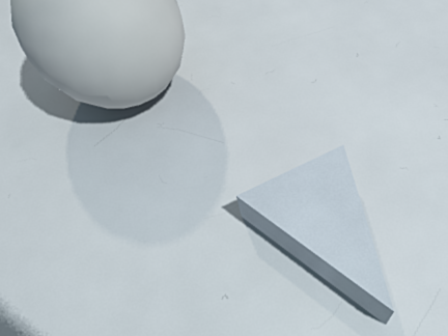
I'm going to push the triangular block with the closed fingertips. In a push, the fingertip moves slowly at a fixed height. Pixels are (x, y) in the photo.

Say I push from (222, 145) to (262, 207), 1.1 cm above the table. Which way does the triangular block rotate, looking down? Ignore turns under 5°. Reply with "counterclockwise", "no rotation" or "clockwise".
counterclockwise
